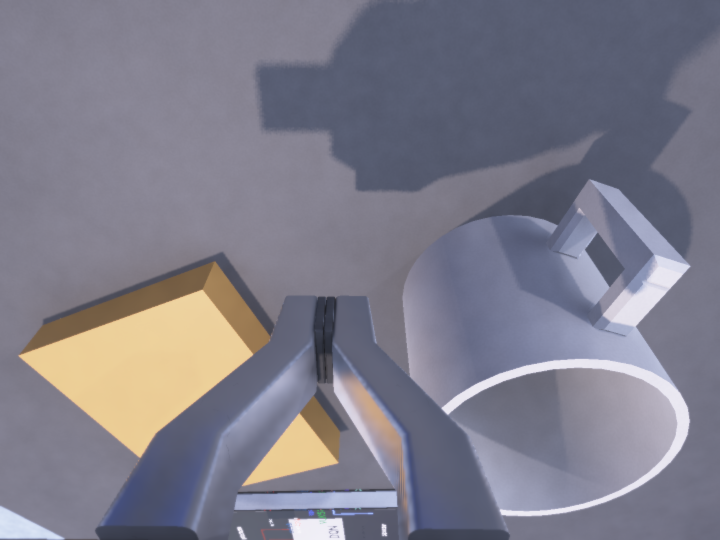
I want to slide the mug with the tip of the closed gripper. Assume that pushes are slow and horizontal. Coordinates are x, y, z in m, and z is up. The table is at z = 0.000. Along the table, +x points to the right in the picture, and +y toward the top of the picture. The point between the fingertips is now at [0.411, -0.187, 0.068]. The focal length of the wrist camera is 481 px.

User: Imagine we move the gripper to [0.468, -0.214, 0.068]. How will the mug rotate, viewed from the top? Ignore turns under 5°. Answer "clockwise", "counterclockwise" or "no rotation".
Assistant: no rotation

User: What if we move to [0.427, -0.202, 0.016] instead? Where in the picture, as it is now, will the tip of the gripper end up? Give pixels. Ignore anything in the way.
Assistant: [376, 264]

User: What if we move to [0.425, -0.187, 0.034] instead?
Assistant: [370, 257]
